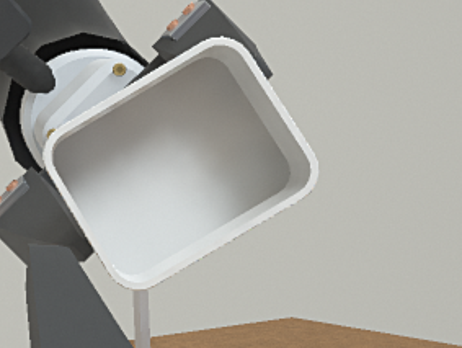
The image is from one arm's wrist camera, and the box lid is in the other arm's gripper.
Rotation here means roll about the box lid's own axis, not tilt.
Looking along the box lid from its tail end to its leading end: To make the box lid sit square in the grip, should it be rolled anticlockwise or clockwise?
clockwise
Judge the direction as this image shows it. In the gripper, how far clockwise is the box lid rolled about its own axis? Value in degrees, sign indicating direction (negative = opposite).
14
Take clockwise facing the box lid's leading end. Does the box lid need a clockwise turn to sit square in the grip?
no
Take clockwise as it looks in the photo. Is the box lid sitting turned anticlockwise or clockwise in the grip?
clockwise
